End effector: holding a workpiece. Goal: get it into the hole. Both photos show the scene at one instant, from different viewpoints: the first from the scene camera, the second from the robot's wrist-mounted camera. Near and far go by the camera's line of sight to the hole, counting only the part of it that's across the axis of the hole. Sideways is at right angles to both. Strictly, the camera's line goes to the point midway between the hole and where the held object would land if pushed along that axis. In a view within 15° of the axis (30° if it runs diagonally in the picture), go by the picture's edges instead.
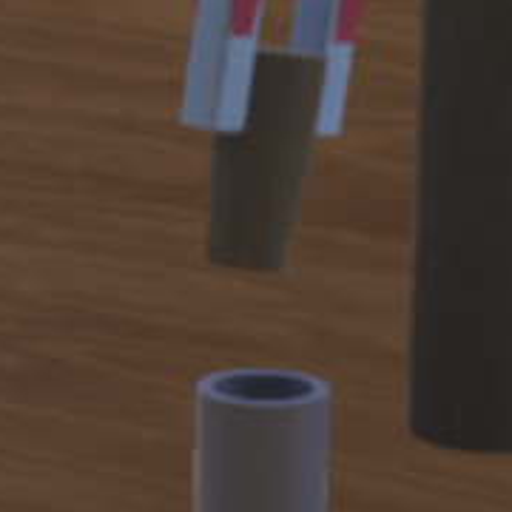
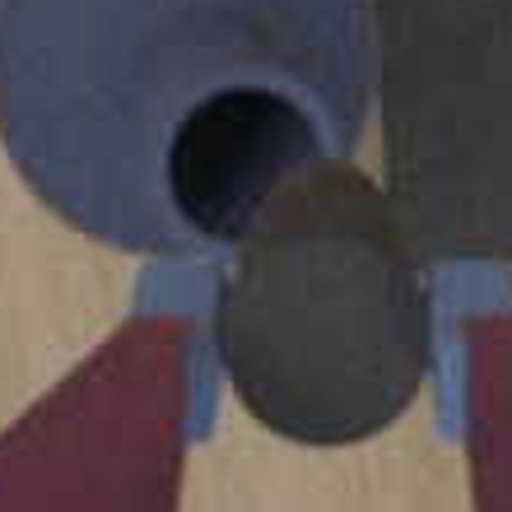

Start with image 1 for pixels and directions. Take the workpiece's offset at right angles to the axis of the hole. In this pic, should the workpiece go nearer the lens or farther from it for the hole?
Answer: Farther

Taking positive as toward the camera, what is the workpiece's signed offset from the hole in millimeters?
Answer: +3.3 mm

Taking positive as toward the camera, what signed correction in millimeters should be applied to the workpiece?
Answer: -3.3 mm

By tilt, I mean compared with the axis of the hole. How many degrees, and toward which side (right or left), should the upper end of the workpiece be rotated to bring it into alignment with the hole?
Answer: 7.1° to the left

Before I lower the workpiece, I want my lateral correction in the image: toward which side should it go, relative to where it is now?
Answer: The right.

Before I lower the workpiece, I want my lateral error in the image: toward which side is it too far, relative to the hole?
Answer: The left.

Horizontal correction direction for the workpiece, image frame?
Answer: right

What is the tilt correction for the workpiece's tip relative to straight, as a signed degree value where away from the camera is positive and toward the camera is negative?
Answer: +7.7°
